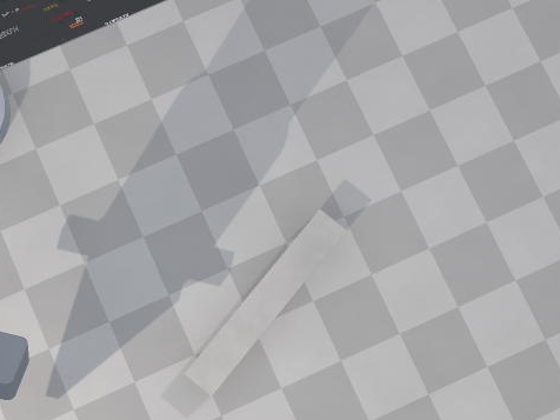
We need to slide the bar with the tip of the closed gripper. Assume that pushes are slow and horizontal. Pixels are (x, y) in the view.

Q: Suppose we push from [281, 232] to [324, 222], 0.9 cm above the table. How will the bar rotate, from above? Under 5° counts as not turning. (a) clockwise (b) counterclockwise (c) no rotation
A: a

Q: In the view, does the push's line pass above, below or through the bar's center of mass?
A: Above it

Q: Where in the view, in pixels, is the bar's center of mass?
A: [266, 301]
